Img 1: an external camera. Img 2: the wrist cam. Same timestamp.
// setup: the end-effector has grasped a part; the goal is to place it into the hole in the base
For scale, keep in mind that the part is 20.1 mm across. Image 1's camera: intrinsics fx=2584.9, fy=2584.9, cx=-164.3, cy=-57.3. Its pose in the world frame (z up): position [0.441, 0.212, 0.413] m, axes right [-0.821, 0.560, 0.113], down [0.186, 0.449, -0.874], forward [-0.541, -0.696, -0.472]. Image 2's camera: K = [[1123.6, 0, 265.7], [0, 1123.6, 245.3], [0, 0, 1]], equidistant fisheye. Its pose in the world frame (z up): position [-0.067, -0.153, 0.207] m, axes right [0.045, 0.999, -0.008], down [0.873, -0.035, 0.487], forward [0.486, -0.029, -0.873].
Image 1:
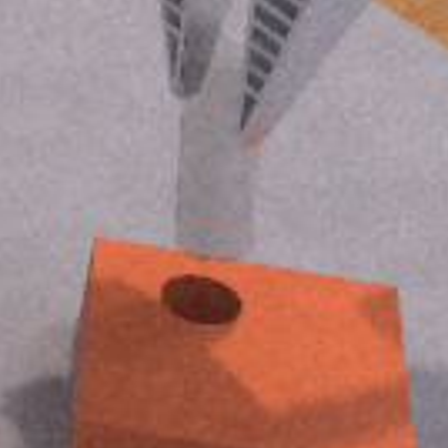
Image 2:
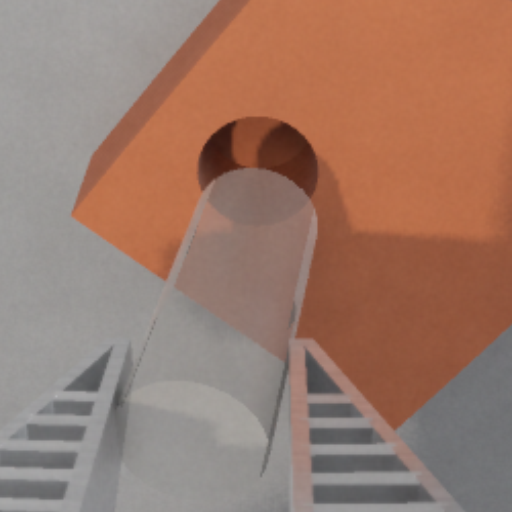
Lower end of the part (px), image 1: (214, 243)
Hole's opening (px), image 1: (201, 299)
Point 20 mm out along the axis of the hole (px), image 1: (215, 236)
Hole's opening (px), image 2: (257, 172)
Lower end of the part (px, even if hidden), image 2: (257, 219)
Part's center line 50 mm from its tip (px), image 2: (197, 418)
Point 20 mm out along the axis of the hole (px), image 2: (255, 225)
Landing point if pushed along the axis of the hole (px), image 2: (258, 172)
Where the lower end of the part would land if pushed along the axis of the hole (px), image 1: (201, 300)
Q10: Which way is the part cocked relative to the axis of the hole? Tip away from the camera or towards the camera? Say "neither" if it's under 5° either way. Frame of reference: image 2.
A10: neither
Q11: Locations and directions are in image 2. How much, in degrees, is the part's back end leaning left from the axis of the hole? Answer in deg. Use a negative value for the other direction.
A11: 8
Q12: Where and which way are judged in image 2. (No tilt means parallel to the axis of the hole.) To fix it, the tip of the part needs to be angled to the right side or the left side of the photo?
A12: It needs to be angled to the left side.
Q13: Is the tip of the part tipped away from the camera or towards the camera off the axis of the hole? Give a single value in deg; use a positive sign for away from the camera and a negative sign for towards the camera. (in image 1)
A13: -3
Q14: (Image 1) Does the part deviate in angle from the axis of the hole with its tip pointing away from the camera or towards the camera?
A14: Towards
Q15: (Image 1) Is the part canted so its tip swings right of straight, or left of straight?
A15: Right
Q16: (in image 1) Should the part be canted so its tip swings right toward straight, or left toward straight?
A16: Left
